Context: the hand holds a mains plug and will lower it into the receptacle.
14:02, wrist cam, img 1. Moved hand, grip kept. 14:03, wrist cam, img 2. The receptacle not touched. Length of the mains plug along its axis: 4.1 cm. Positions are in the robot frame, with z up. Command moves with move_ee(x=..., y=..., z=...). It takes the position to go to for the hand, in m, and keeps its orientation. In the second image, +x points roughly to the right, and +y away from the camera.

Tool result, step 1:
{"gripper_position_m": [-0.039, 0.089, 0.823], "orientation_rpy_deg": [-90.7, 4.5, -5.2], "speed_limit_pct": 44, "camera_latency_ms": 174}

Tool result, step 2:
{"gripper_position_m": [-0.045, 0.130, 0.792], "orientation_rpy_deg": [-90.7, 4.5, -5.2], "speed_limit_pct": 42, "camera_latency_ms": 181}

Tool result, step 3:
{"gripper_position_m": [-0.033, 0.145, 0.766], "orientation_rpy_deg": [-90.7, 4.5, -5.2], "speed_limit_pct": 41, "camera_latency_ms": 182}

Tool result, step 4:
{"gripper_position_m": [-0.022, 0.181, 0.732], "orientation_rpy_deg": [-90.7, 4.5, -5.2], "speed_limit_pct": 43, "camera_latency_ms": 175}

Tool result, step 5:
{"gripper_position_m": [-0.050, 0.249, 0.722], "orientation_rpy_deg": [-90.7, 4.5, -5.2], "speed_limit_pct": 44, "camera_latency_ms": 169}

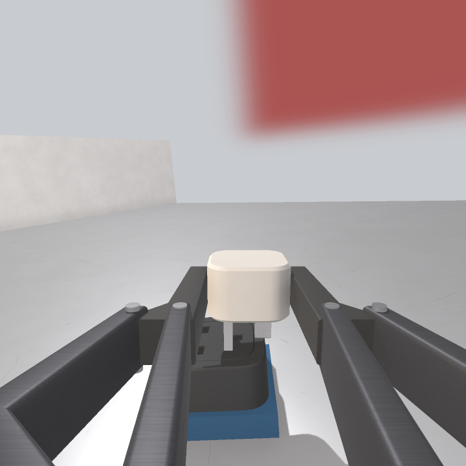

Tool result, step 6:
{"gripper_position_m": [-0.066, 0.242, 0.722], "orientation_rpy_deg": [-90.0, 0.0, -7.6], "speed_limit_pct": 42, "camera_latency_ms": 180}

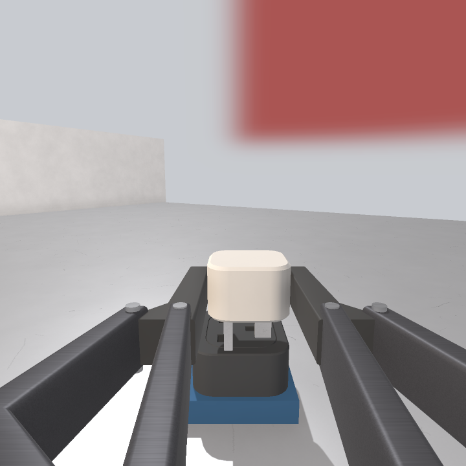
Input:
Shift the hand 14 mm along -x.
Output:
move_ee(x=-0.080, y=0.242, z=0.722)
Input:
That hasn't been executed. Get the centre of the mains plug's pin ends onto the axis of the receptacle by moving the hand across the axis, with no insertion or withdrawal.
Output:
move_ee(x=-0.067, y=0.259, z=0.722)
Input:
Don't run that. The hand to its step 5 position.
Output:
move_ee(x=-0.050, y=0.249, z=0.722)
